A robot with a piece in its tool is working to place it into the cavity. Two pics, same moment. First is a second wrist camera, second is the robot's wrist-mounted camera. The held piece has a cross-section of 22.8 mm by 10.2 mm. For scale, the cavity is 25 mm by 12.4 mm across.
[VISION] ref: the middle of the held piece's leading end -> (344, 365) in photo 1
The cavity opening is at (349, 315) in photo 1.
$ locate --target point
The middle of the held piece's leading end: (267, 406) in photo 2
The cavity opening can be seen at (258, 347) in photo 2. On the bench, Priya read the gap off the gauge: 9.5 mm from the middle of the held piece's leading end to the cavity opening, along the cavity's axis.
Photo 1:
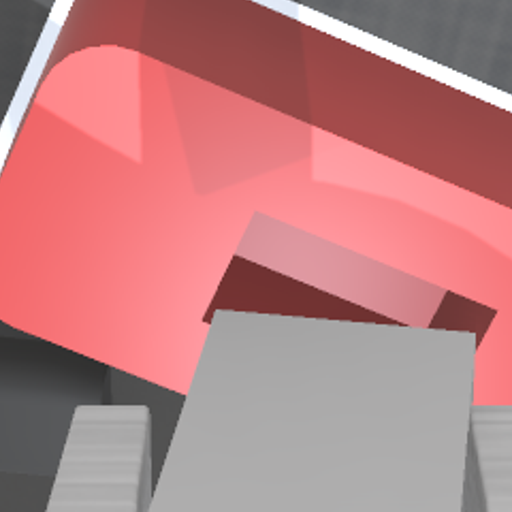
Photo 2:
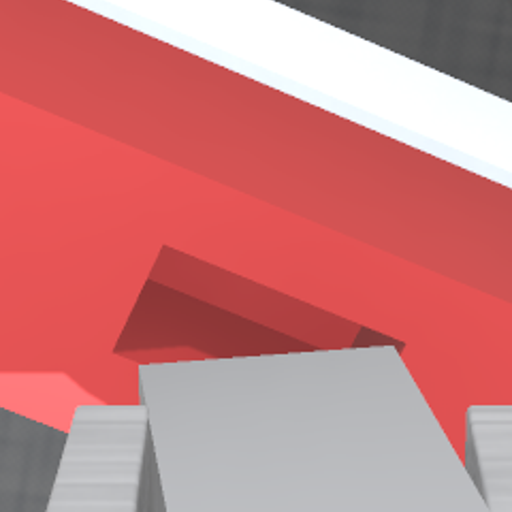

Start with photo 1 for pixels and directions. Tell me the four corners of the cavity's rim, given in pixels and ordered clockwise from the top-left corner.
(255, 210), (498, 310), (440, 417), (201, 320)

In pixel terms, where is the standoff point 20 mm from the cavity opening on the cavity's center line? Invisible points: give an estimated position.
(360, 435)

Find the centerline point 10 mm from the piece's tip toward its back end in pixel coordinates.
(329, 440)

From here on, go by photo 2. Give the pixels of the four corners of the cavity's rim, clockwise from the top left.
(163, 244), (406, 343), (350, 447), (111, 352)

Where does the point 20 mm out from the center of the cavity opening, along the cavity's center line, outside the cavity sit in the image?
(255, 474)

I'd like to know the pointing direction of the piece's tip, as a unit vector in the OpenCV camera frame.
[-0.16, -0.15, 0.97]

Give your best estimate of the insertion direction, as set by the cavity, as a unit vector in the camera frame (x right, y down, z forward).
[0.00, -0.28, 0.96]

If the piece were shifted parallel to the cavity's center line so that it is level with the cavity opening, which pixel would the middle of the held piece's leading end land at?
(268, 350)

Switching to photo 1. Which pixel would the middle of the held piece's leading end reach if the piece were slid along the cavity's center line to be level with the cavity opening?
(340, 312)

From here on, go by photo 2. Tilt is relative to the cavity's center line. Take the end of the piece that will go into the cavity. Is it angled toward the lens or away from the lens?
Away from the lens

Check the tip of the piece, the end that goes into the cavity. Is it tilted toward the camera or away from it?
Away from it

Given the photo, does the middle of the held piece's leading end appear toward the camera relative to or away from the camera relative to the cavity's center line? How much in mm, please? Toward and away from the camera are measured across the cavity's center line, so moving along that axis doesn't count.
0.3 mm away

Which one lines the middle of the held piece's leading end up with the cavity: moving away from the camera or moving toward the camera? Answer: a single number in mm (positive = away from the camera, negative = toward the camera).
-0.3

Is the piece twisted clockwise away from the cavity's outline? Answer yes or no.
No

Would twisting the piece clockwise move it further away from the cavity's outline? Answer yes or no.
No

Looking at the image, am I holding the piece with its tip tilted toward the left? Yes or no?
Yes

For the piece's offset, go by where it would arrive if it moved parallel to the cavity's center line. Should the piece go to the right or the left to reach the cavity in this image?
The left

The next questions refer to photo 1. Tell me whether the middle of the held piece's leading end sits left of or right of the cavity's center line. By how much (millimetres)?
0.8 mm left

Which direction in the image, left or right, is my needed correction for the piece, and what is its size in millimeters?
Right, 0.8 mm

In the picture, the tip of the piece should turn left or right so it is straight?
left

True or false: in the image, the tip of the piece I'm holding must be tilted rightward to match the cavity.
False
